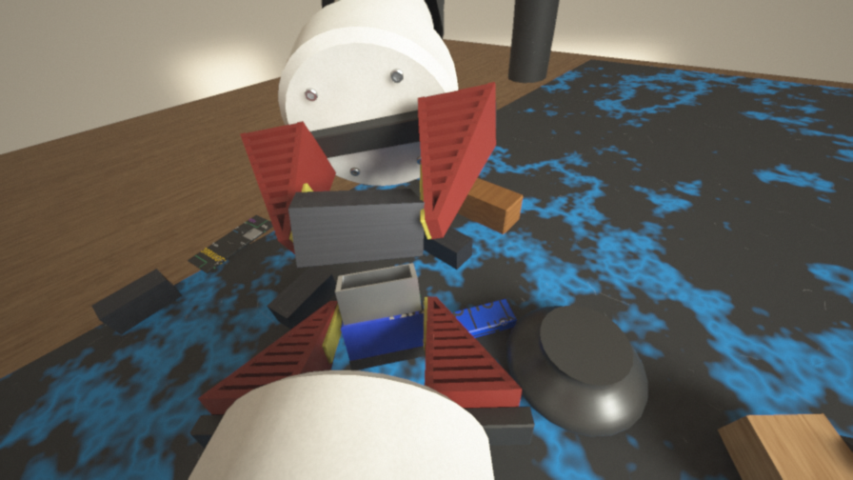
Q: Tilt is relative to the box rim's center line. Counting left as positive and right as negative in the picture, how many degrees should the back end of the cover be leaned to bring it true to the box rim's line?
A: 8°
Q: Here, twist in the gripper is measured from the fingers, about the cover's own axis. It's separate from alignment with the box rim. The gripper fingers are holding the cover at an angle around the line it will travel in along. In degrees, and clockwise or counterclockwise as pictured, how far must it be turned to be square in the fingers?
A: 22 degrees, clockwise
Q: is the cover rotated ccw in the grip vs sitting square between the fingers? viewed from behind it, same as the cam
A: yes
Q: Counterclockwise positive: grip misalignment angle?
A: +22°
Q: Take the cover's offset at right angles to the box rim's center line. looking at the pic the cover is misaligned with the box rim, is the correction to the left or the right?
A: to the right
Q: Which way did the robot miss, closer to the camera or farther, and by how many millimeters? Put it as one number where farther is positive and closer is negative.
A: -17.9 mm
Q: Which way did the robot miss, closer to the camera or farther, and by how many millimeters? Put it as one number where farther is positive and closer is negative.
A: -17.9 mm
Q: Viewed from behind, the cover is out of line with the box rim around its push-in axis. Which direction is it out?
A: Counterclockwise
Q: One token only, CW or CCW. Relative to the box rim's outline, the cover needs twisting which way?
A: CW
